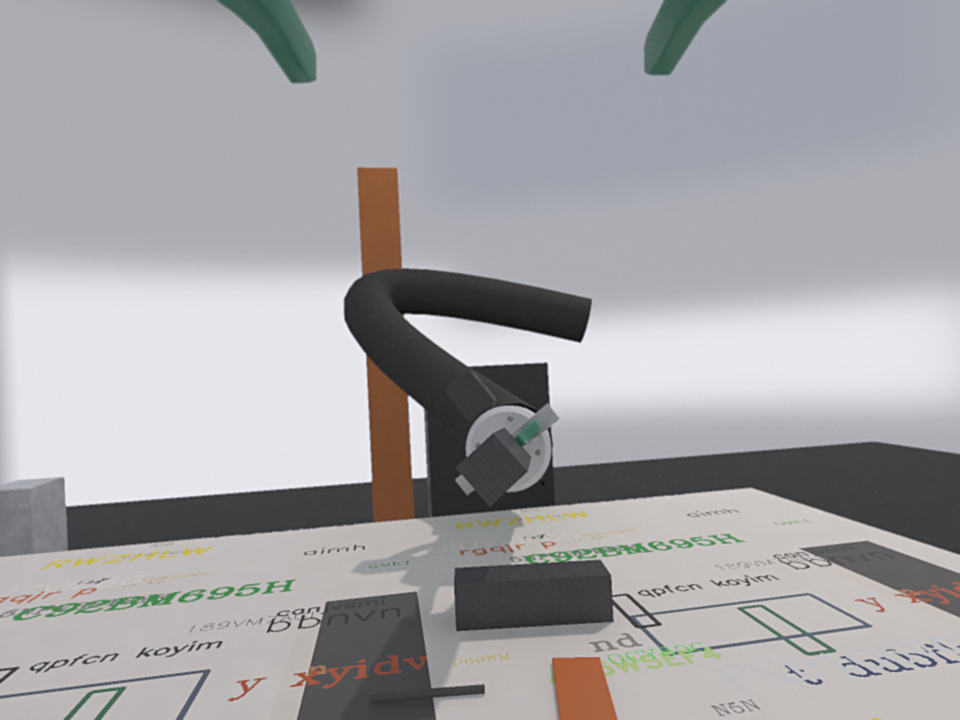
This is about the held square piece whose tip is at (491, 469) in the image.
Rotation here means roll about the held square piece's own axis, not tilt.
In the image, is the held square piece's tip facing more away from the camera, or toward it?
Toward
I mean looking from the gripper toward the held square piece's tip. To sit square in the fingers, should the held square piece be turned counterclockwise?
Yes
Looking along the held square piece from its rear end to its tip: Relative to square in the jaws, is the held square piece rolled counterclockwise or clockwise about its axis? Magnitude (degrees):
Clockwise, 3 degrees
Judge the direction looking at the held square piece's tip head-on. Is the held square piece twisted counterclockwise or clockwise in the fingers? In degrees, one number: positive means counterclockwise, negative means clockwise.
3
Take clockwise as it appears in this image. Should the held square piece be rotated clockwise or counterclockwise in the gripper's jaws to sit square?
Clockwise
